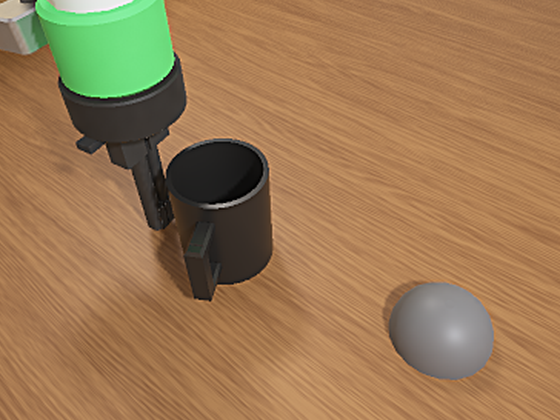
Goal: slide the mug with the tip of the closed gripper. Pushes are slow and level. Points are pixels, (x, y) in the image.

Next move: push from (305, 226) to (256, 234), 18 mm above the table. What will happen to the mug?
It slides along with almost no turn.
